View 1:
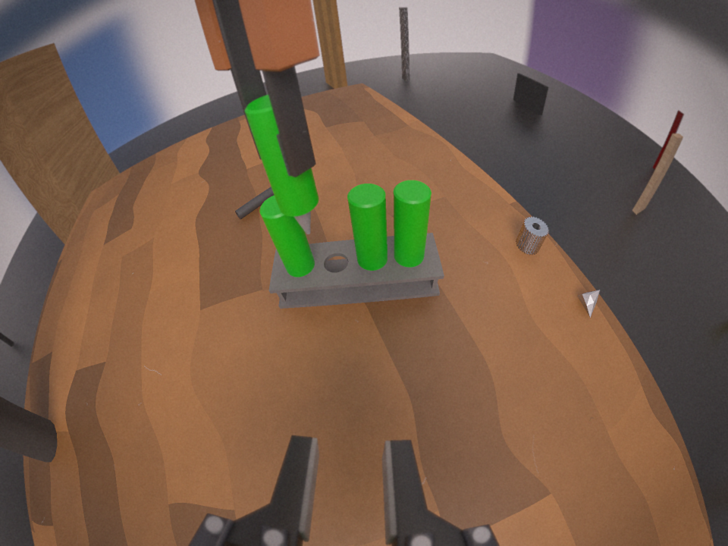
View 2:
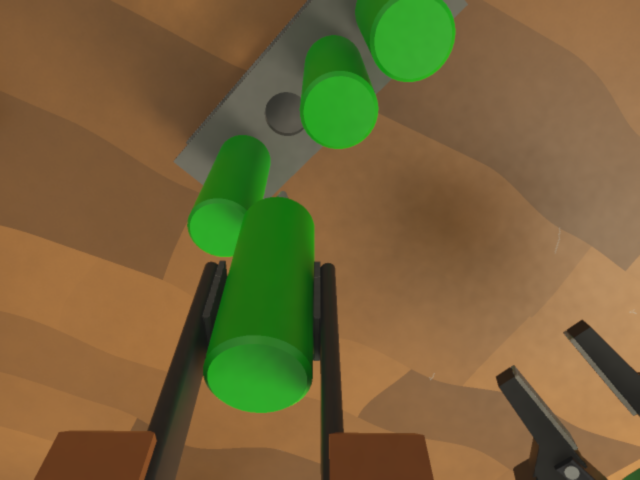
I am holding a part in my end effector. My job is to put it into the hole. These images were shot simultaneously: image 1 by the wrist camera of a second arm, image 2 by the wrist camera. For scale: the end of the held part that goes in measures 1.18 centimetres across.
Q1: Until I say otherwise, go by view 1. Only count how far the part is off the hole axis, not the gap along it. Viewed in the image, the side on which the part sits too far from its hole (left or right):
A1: Left
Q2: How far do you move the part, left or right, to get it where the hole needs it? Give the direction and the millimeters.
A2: 10.7 mm right
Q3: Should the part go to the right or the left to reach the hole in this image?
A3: The right
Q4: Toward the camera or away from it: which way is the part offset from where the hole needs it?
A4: Toward
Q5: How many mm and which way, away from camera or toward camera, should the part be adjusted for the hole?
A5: 6.8 mm away from the camera.
